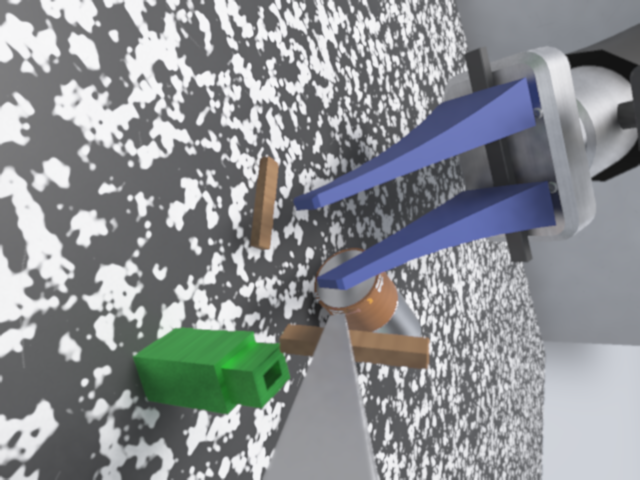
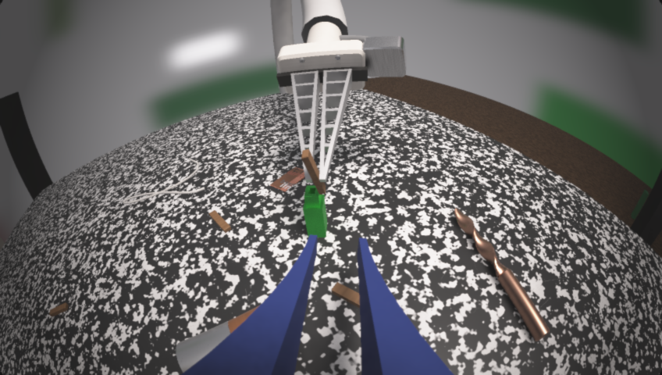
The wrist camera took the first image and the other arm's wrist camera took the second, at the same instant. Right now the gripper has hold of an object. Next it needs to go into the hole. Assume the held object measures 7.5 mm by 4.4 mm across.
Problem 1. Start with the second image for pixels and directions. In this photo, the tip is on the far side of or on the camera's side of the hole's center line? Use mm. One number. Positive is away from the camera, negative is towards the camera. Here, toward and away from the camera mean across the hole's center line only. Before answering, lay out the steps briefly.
The second image: tip at (322, 190), hole at (312, 190)
The first image: tip at (283, 338), hole at (273, 375)
Let g be the gap along the axis, d the offset away from the second image's camera, and s the offset to the right in the second image
s ≈ 7.9 mm
In the second image it looks -1.2 mm out along the axis: 0.81 g + 0.58 d - 0.02 s = -1.2
In the first image it looks 1.4 mm out along the axis: 0.82 g - 0.4 d - 0.41 s = 1.4
Solving: g = 2.8 mm, d = -5.8 mm
So: -5.8

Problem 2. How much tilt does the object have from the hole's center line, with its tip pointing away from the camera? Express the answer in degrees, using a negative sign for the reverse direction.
12

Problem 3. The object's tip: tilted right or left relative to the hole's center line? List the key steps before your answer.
Tip at (322, 190)
30 mm back along its center line: (309, 161)
If it were straight, that would be at (318, 154)
The difference has a component of 10.6 px left
At about 1.54 px/mm, that's 10.6 / 1.54 = 6.9 mm
Its back end leans asin(6.9 / 30) = 13° that way, so its tip points right
So: Right
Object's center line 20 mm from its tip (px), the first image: (357, 346)
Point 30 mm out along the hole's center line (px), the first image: (377, 386)
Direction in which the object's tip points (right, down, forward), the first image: [-0.97, -0.05, 0.25]
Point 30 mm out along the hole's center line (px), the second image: (307, 155)
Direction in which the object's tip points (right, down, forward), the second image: [0.27, 0.62, 0.73]
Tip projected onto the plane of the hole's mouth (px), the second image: (323, 193)
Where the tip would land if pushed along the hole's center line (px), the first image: (274, 337)

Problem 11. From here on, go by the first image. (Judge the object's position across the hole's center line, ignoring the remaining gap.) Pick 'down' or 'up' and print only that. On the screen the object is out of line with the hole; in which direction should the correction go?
down
